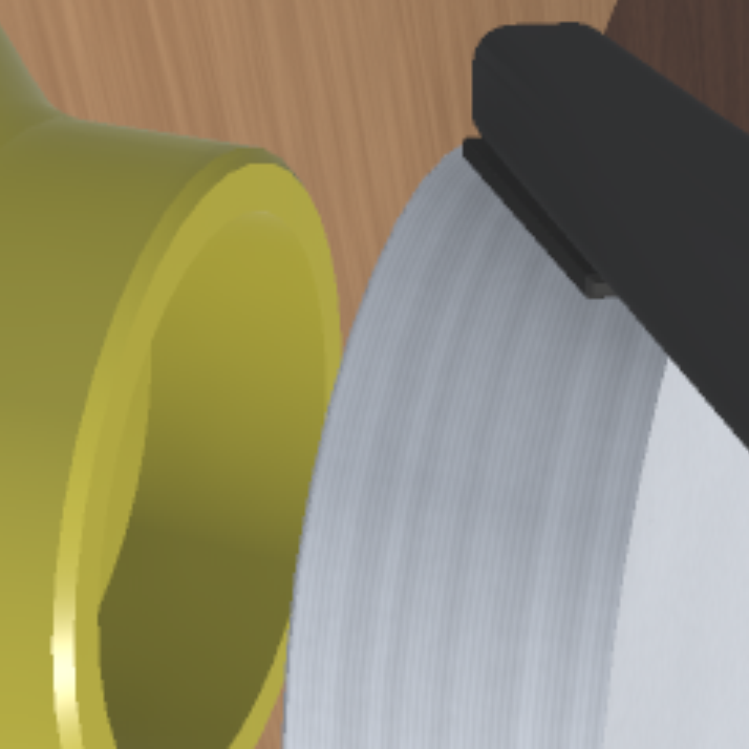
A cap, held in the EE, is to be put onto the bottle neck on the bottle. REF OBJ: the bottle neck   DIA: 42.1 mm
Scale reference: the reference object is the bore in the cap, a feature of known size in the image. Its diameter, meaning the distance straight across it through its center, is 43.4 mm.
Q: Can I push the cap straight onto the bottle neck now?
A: Yes. It's lined up and straight, so guide it straight on.
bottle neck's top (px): (223, 496)
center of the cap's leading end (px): (433, 545)
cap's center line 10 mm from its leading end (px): (610, 587)
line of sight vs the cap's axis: 74°
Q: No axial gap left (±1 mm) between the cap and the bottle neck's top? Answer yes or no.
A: no
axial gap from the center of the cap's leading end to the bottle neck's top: 13 mm
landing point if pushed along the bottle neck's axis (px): (224, 495)
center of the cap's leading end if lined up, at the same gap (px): (431, 546)
